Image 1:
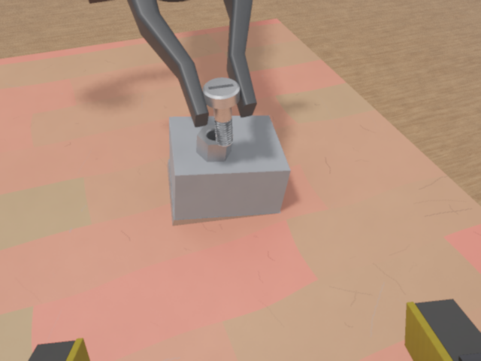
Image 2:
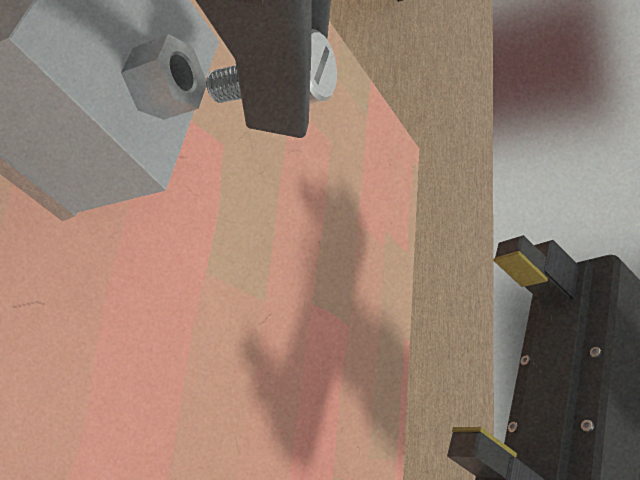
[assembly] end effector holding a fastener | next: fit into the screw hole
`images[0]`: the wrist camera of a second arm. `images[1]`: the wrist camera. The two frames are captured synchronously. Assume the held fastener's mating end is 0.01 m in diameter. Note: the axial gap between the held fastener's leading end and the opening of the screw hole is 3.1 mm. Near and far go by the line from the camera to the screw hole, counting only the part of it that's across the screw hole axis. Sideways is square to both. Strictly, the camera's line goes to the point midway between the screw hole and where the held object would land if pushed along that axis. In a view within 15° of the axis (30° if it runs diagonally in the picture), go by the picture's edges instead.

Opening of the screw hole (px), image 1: [215, 134]
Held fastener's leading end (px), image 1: [224, 141]
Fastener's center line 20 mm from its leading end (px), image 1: [222, 113]
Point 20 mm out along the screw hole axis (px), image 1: [217, 106]
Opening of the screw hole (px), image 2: [183, 72]
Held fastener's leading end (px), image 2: [216, 86]
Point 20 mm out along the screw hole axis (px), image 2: [241, 51]
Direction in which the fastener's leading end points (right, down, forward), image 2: [-0.87, 0.03, 0.50]
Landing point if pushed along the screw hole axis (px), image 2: [207, 89]
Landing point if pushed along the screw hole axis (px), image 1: [224, 145]
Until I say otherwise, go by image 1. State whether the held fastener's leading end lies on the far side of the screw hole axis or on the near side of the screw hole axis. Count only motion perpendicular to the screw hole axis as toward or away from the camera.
Near side
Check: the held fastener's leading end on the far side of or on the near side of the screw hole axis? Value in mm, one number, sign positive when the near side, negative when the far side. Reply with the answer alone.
9
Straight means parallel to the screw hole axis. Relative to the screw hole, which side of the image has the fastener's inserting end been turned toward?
Right
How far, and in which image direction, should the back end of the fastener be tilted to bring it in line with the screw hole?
7.6° to the right
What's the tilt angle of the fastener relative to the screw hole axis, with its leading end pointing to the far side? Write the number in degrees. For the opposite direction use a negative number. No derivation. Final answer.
2.5
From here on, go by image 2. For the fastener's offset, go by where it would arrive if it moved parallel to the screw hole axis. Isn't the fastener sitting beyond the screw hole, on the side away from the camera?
Yes
